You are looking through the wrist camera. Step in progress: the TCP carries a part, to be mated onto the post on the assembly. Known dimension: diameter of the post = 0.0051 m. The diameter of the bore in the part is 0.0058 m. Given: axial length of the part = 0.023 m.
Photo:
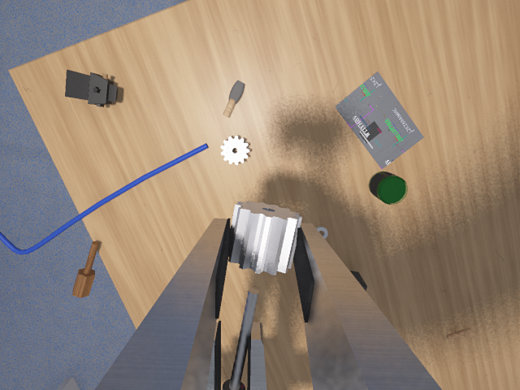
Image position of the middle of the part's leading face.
(258, 260)
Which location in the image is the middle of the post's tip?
(253, 291)
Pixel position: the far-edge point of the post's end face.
(254, 288)
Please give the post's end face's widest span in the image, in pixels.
11 px
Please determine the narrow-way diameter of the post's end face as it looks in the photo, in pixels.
5 px
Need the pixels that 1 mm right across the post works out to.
2.2
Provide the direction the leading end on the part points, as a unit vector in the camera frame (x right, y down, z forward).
[-0.19, 0.97, 0.15]
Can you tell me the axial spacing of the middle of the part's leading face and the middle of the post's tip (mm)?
15.2 mm
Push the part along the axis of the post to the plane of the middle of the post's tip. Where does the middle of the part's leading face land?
(251, 291)
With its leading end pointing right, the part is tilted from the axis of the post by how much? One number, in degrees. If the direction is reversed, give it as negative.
0
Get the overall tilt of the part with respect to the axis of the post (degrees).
0 deg
